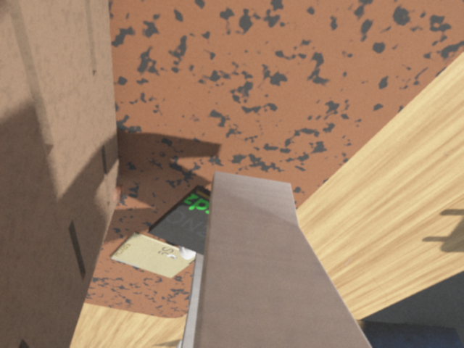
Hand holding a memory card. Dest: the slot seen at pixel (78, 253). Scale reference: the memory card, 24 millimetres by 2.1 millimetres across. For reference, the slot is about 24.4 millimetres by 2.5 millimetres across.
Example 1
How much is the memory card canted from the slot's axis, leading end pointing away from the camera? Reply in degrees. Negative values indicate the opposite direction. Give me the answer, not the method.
-27
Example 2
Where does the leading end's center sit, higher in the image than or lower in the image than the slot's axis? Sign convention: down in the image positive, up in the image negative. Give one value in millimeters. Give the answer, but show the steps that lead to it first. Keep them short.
Leading end at (171, 210), slot at (78, 253)
Gap along the axis ≈ 19.0 mm
Pushed straight in, it lands at (99, 200)
Its miss has a component of 55.0 px up in the image
Scale that way ≈ 4.11 px/mm
Offset = 55.0 / 4.11 = 13.4 mm
Final answer: -13.4
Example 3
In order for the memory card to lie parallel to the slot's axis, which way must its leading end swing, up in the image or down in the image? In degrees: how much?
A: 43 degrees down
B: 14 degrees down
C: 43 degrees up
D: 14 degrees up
B
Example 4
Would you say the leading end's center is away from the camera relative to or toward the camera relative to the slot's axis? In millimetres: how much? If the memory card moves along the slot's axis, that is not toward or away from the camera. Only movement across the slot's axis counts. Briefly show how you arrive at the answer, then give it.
Leading end at (171, 210), slot at (78, 253)
Gap along the axis ≈ 19.0 mm
Pushed straight in, it lands at (99, 200)
Its miss has a component of 10.3 px away from the camera
Scale that way ≈ 1.03 px/mm
Offset = 10.3 / 1.03 = 10.0 mm
Final answer: Away, 10.0 mm
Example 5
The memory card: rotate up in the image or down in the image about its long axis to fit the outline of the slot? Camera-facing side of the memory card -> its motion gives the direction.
Down
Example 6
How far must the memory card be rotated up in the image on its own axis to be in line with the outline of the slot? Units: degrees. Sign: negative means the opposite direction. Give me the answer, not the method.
-3
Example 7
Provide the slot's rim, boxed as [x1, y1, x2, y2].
[68, 218, 85, 281]
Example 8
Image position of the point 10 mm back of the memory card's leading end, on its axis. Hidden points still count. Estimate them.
(200, 223)
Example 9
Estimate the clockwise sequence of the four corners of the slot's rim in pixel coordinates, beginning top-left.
(72, 218), (85, 272), (82, 281), (68, 228)
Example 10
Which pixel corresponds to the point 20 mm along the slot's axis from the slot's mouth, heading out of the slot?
(165, 263)
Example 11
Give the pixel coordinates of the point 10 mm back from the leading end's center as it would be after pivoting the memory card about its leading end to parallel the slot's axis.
(207, 214)
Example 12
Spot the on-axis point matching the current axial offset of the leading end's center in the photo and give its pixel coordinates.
(161, 262)
